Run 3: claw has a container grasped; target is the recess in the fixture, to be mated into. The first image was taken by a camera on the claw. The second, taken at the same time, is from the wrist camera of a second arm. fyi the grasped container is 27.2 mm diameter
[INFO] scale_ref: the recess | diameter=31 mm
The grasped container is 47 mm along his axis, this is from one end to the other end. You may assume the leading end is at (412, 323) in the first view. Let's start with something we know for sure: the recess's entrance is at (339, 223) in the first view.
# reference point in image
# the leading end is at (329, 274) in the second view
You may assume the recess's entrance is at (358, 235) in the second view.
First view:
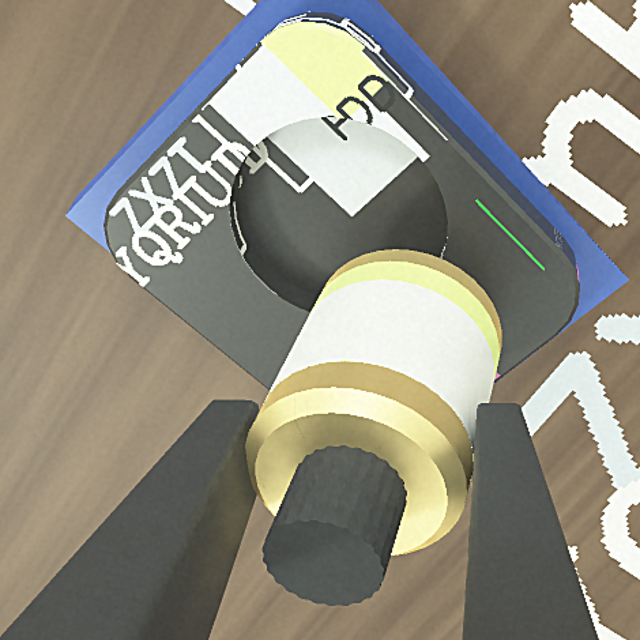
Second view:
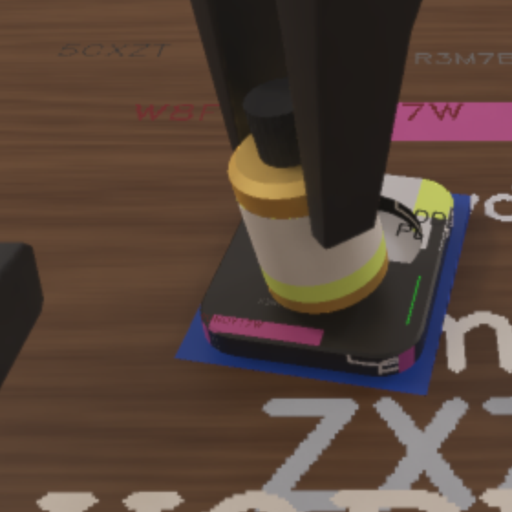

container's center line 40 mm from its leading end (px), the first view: (340, 517)
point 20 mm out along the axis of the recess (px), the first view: (314, 287)
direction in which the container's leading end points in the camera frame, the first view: [0.12, -0.59, 0.80]
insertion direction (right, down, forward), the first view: [0.00, -0.52, 0.85]
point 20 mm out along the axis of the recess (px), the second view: (353, 171)
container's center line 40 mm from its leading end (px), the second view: (286, 127)
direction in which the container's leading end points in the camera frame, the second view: [0.15, 0.76, 0.63]
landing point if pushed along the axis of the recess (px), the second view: (331, 286)
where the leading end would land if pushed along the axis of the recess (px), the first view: (414, 311)

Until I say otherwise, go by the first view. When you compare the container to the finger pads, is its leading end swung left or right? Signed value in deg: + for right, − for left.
7

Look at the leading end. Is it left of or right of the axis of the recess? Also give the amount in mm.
right, 13.9 mm

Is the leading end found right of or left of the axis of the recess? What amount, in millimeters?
right, 13.9 mm

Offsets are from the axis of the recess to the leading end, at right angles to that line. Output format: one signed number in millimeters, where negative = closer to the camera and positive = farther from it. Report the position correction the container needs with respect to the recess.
-10.4

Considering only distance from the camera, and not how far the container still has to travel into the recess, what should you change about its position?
Move it closer to the camera

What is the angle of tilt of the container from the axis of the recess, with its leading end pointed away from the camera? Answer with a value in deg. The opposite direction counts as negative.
-7

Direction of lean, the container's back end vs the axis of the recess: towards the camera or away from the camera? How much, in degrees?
away, 7 degrees

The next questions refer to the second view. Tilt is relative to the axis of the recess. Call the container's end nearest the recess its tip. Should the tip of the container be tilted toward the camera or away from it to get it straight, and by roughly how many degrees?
Away from the camera, 3°
